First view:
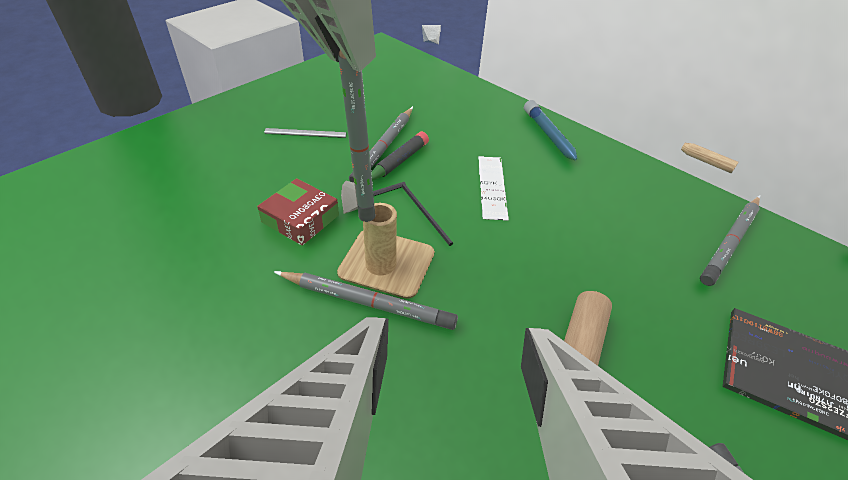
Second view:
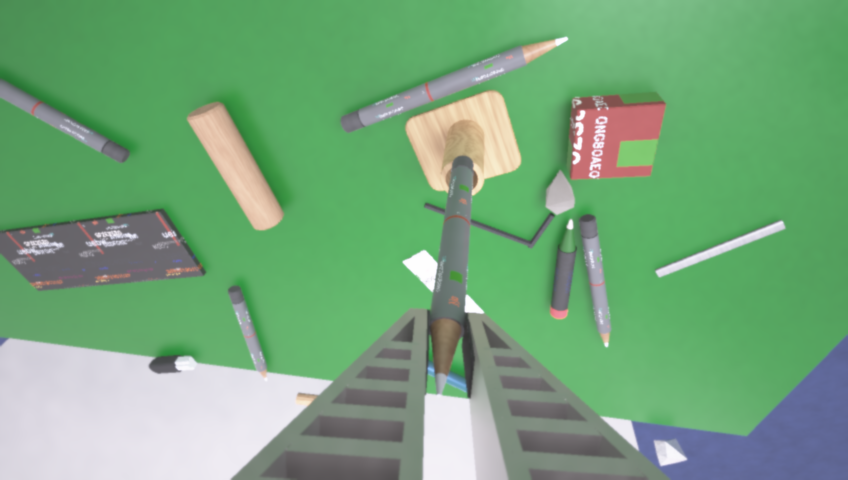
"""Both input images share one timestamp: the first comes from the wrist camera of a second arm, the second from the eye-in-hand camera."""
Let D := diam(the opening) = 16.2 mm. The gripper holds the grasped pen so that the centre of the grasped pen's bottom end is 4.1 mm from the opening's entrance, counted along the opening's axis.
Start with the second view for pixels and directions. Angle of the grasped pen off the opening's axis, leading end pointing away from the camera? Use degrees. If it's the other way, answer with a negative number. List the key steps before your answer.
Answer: Leading end at (463, 164)
50 mm back along its center line: (457, 221)
If it were straight, that would be at (457, 227)
The difference has a component of 6.3 px closer to the camera
At about 2.11 px/mm, that's 6.3 / 2.11 = 3.0 mm
Its rear end leans asin(3.0 / 50) = 3° that way, so its leading end points farther from the camera
=> 3
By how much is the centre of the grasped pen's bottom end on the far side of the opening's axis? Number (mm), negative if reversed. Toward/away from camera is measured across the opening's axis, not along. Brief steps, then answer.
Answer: The second view: leading end at (463, 164), opening at (461, 179)
The first view: leading end at (367, 217), opening at (379, 213)
Let g be the gap along the axis, d the offset away from the second view's camera, and s the offset to the right in the second view
s ≈ -0.1 mm
In the second view it looks -7.1 mm out along the axis: 0.51 g + 0.86 d = -7.1
In the first view it looks -1.9 mm out along the axis: 0.74 g + 0.46 d + 0.49 s = -1.9
Solving: g = 4.2 mm, d = -10.7 mm
=> -10.7
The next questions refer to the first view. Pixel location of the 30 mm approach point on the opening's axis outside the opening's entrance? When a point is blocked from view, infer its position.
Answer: (378, 175)
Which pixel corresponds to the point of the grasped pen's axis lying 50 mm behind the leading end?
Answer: (360, 152)
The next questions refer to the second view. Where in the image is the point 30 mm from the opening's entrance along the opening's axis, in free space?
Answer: (458, 214)
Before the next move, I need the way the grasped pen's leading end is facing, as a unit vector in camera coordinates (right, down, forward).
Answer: [0.13, -0.57, 0.82]
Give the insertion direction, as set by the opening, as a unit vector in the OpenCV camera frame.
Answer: [0.12, -0.61, 0.78]
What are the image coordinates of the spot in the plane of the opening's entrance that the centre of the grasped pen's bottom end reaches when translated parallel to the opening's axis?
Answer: (463, 160)
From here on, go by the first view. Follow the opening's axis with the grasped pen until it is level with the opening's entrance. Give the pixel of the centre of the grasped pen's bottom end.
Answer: (367, 221)
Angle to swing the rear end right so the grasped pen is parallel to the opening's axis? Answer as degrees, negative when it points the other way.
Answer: 2
